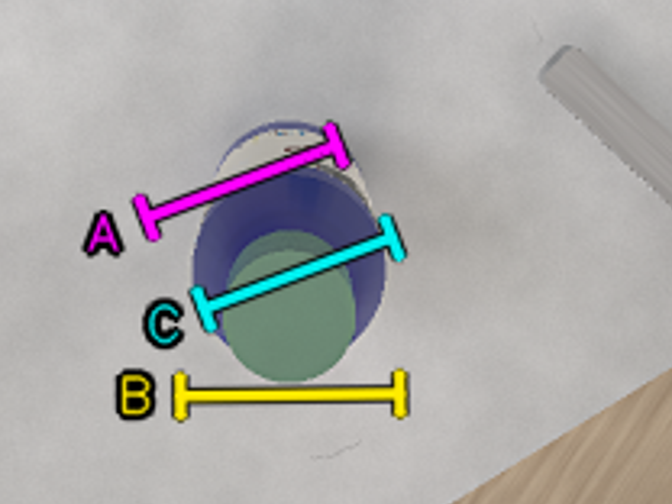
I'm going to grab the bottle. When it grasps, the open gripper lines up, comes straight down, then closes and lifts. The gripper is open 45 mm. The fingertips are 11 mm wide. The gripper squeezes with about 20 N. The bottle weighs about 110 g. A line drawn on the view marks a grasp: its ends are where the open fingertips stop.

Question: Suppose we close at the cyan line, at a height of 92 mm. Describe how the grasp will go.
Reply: It's held firmly, and lifts cleanly.
